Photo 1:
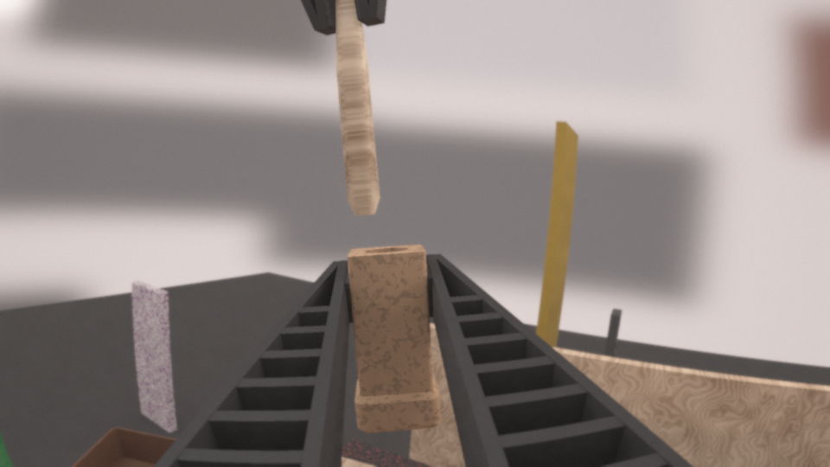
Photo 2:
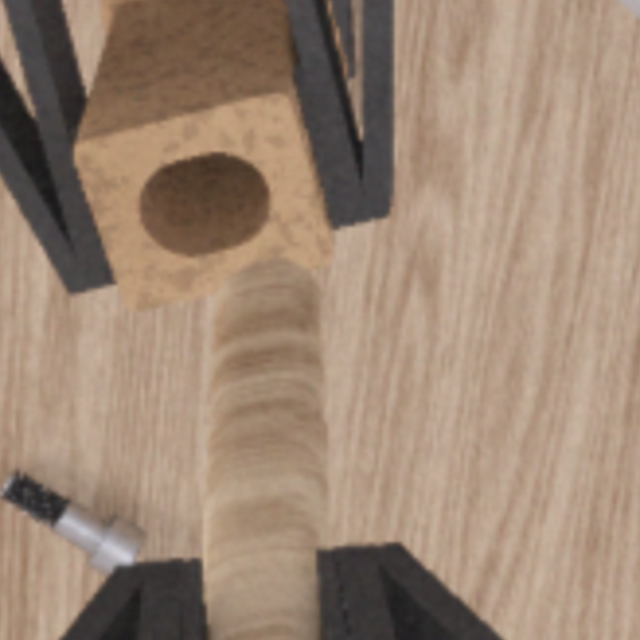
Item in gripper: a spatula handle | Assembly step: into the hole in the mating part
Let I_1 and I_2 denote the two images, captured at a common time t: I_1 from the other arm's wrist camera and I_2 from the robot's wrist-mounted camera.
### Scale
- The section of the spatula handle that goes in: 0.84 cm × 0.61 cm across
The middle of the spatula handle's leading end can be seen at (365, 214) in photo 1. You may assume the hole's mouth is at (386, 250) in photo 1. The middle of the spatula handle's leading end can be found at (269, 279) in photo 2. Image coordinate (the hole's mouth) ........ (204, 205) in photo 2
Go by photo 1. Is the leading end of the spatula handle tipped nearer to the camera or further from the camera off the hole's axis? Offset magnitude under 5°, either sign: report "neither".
neither

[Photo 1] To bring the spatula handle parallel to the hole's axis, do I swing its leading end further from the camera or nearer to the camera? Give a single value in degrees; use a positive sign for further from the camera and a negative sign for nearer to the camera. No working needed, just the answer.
-2

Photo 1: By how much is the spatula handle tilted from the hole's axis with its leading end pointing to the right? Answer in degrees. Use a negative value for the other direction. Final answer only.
+2

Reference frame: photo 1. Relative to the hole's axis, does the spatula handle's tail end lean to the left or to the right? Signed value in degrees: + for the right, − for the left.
-2

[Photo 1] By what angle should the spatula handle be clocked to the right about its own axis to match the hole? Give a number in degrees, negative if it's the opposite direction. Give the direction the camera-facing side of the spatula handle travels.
+3

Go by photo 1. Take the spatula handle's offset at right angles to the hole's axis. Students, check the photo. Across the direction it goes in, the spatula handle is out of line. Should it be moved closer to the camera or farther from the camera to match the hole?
Closer

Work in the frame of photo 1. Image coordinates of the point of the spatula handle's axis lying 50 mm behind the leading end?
(349, 29)

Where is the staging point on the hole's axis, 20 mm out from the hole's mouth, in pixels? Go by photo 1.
(380, 171)

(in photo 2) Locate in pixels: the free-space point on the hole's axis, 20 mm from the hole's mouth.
(191, 312)

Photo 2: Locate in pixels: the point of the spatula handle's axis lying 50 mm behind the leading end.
(266, 616)

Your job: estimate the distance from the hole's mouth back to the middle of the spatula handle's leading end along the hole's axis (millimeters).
9.3 mm

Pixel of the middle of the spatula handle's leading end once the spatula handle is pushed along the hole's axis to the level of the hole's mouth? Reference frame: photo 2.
(272, 231)

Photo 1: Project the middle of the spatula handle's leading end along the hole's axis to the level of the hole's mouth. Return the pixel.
(367, 249)

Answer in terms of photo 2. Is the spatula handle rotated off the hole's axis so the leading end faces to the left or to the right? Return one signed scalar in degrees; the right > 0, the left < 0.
-1

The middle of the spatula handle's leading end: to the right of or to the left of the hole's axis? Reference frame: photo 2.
right
